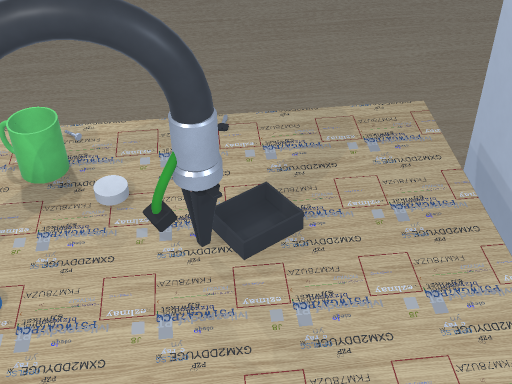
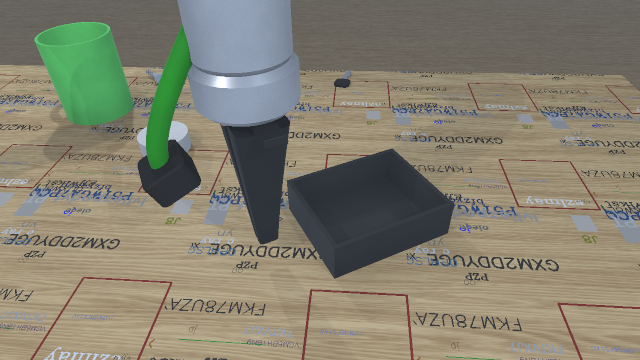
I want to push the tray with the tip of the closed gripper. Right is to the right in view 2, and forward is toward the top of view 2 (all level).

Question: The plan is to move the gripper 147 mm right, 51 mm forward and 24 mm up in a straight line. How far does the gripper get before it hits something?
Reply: About 31 mm
